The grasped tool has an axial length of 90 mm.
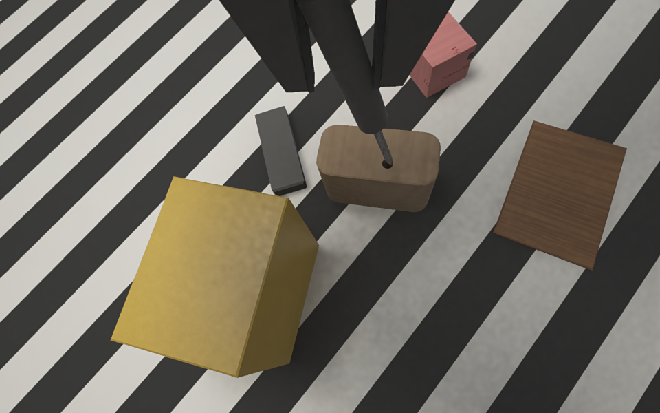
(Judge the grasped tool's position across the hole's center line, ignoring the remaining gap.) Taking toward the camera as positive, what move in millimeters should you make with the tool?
-4.0 mm
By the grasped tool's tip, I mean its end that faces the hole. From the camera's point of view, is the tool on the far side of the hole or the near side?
The near side
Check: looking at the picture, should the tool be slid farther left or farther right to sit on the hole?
Farther left
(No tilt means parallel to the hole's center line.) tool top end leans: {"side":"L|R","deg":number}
{"side":"L","deg":11}
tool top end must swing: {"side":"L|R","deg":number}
{"side":"R","deg":11}
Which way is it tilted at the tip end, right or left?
right
